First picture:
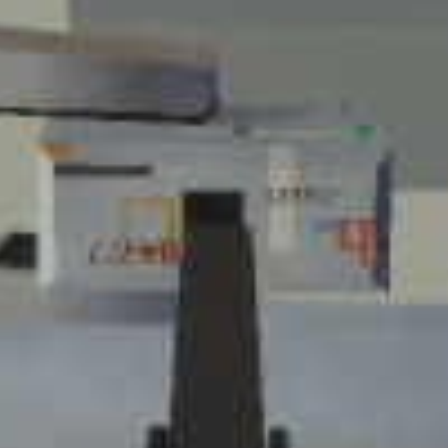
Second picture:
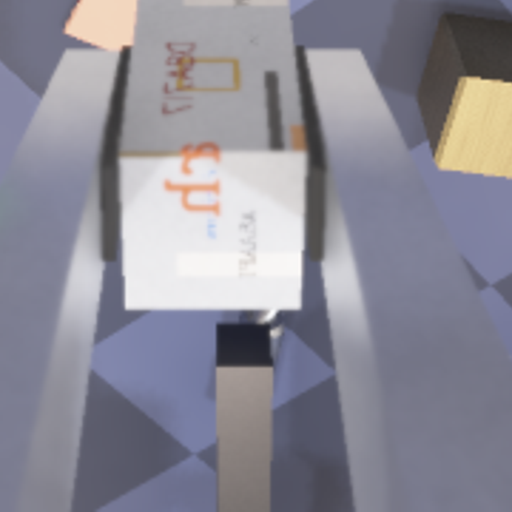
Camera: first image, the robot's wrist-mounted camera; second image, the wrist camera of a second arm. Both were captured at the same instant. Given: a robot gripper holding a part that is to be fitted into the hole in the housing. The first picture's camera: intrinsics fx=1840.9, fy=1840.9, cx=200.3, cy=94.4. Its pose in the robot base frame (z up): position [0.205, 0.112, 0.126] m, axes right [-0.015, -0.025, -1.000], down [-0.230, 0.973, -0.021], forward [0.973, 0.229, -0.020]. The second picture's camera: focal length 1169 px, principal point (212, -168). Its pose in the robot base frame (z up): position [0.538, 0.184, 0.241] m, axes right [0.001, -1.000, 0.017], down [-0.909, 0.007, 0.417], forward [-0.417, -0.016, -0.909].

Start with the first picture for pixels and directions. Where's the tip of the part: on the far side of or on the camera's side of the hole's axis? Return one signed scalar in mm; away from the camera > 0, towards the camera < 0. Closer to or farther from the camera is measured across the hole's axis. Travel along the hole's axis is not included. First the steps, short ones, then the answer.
The first picture: leading end at (216, 259), hole at (212, 221)
The second picture: leading end at (243, 344), hole at (215, 191)
Let g be the gap along the axis, d the offset away from the first picture's camera, and s the offset to the right in the first picture
s ≈ 0.6 mm
In the first picture it looks 4.3 mm out along the axis: 0.3 g + 0.96 d = 4.3
In the second picture it looks 20.8 mm out along the axis: 0.77 g + 0.01 d - 0.64 s = 20.8
Solving: g = 27.6 mm, d = -4.1 mm
Answer: -4.1

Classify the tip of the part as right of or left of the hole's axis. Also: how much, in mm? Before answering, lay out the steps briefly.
Leading end at (216, 259), hole at (212, 221)
Gap along the axis ≈ 27.8 mm
Pushed straight in, it lands at (218, 190)
Its miss has a component of 4.7 px right
Scale that way ≈ 7.85 px/mm
Offset = 4.7 / 7.85 = 0.6 mm
Answer: right, 0.6 mm

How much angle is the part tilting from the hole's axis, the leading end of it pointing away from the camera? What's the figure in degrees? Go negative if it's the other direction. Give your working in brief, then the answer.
If it were straight, the part would be seen about 18° from end-on
It's seen about 18° from end-on
Its tail end leans 18 - 18 = 0°
Answer: 0

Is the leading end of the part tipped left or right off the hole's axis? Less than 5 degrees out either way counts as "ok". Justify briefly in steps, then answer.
Leading end at (216, 259)
30 mm back along its center line: (216, 357)
If it were straight, that would be at (215, 358)
The difference has a component of 1.5 px right
At about 10.36 px/mm, that's 1.5 / 10.36 = 0.1 mm
Its tail end leans asin(0.1 / 30) = 0° that way
Answer: ok
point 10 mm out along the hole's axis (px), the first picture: (212, 245)
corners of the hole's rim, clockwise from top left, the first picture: (180, 190), (245, 191), (244, 252), (180, 251)
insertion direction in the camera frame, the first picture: [0.01, -0.23, 0.97]
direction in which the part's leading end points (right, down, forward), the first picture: [0.01, -0.23, 0.97]
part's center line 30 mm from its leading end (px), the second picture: (242, 491)
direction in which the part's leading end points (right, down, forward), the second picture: [0.00, -0.92, -0.39]
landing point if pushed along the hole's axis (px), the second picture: (246, 188)
